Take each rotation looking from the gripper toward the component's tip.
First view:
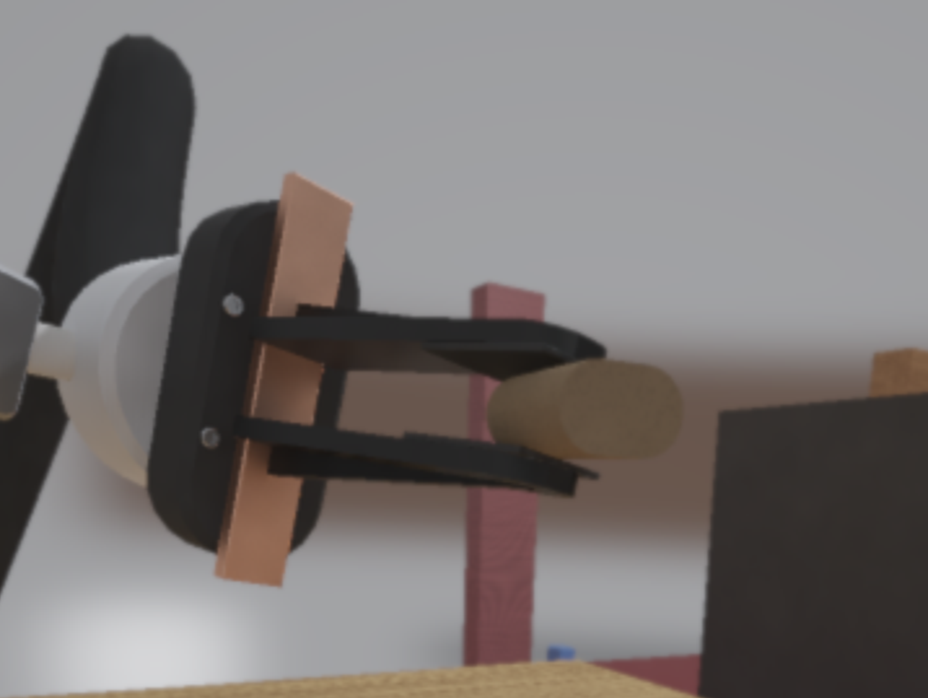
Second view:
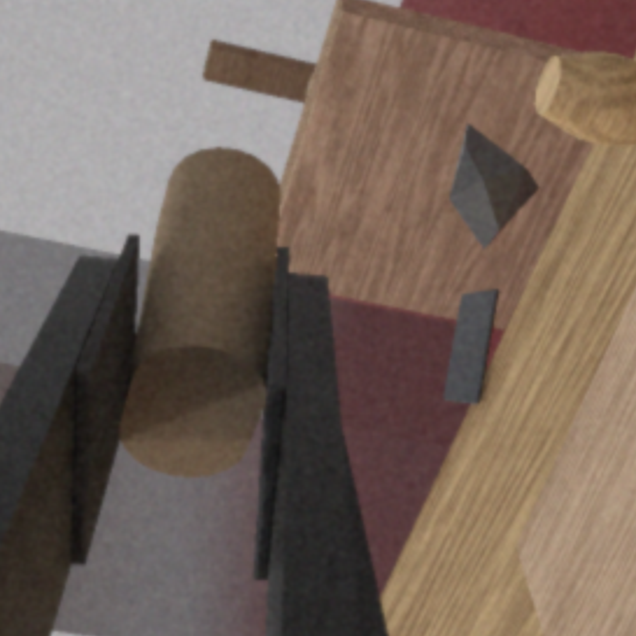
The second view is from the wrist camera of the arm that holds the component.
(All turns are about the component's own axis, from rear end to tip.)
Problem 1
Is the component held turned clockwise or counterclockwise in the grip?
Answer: Clockwise

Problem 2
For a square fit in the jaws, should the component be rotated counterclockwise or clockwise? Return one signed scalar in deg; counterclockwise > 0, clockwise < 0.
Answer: 11
